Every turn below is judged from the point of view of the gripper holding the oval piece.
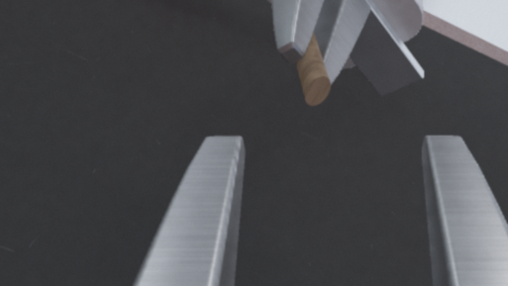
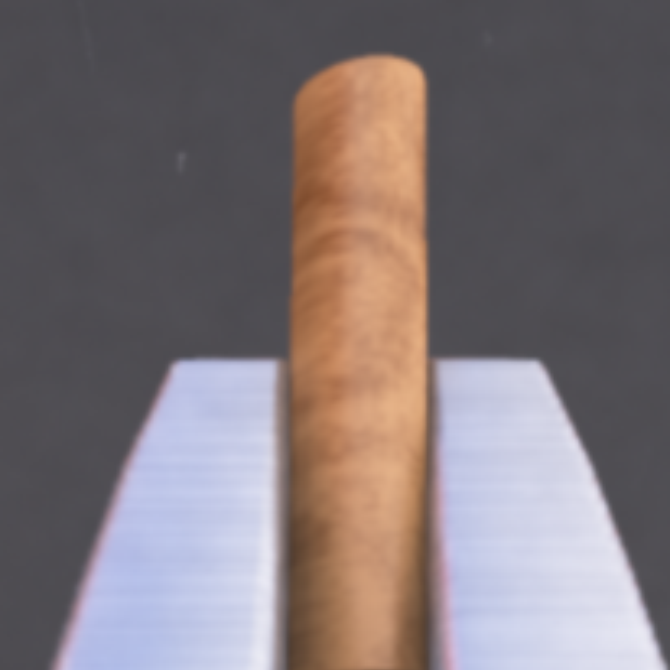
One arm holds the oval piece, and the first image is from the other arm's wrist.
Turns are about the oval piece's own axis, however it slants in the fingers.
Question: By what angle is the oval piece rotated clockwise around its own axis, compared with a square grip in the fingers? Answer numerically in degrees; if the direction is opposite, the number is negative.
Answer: 25
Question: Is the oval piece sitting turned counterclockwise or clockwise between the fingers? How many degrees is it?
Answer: Clockwise, 25°
